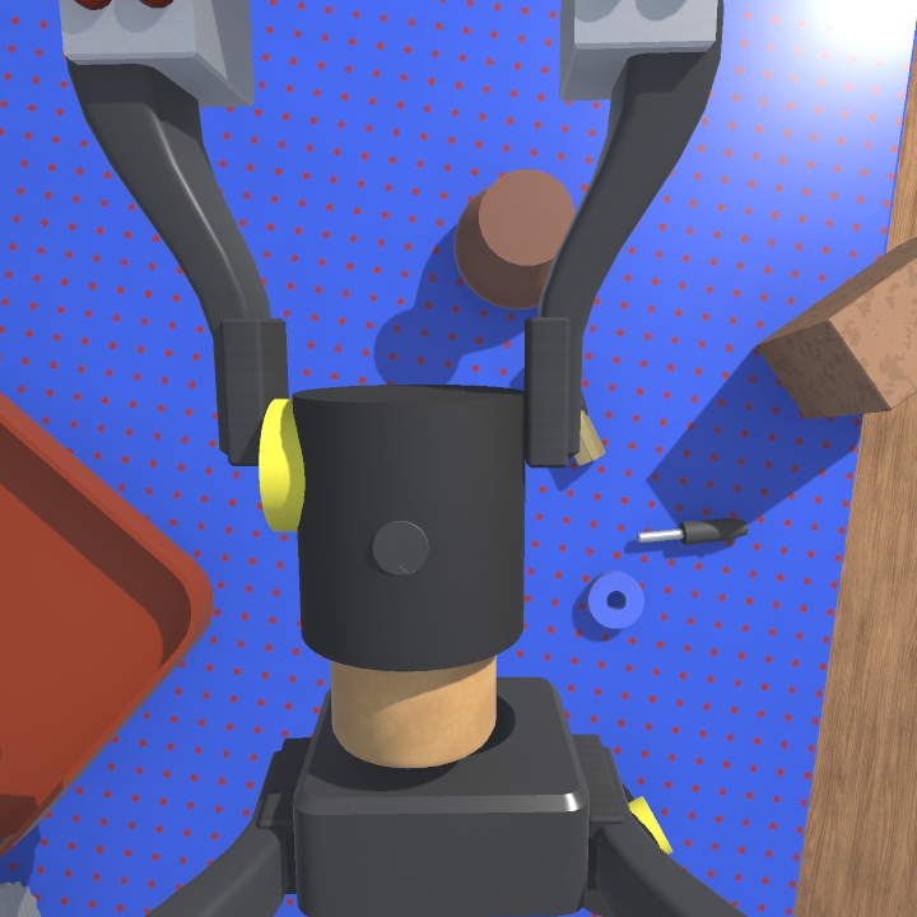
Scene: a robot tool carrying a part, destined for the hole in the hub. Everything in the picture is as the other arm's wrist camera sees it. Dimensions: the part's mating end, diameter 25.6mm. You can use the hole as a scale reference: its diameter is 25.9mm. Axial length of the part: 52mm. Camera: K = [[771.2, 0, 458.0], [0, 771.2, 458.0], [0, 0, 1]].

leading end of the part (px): (414, 725)
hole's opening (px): (441, 717)
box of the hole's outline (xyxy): [367, 683, 515, 758]
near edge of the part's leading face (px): (413, 768)
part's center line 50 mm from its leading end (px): (410, 408)
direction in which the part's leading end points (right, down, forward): [0.00, 0.99, 0.16]
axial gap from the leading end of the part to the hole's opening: 5.6 mm
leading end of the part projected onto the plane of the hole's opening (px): (415, 757)
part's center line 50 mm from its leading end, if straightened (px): (409, 408)
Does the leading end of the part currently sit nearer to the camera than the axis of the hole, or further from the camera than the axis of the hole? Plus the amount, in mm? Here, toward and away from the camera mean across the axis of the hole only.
nearer, 12.2 mm
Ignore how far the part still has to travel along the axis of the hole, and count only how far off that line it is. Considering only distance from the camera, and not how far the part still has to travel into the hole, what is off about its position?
It is too close to the camera
